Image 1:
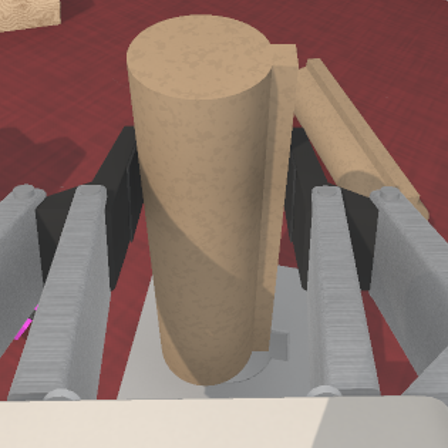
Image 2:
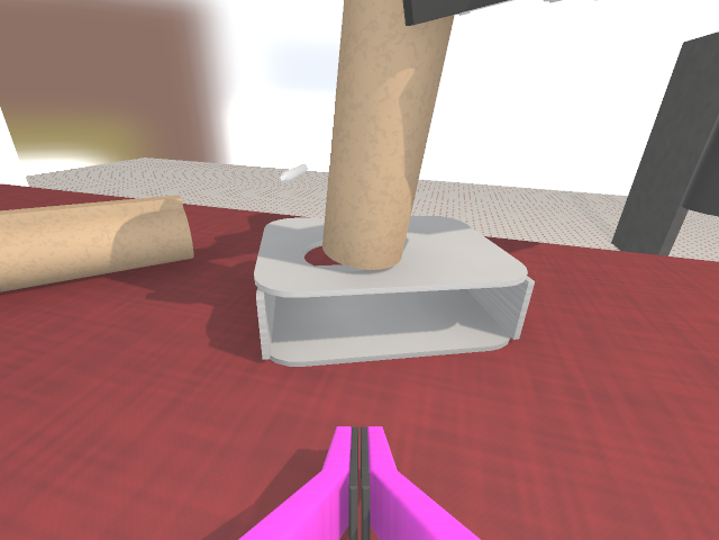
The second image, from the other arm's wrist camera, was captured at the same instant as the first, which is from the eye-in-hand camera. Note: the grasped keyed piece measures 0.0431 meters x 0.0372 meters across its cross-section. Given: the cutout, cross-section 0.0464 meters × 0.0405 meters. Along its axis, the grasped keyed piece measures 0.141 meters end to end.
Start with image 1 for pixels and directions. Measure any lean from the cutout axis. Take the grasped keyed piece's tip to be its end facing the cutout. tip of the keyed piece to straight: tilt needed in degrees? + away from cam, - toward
-5°
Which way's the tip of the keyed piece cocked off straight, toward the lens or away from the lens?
Away
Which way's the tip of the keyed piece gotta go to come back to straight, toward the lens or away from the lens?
Toward
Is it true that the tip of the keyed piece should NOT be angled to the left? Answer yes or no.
no
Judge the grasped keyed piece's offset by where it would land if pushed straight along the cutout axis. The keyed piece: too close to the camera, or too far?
Too close
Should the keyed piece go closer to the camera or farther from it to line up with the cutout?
Farther
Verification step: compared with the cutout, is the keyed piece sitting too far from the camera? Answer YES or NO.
NO
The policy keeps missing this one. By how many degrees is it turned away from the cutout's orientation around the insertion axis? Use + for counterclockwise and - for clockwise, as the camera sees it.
7°
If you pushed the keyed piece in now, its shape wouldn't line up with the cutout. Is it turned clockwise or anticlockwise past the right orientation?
It's turned anticlockwise past it.
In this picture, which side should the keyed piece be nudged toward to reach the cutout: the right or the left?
It should be nudged toward the right.
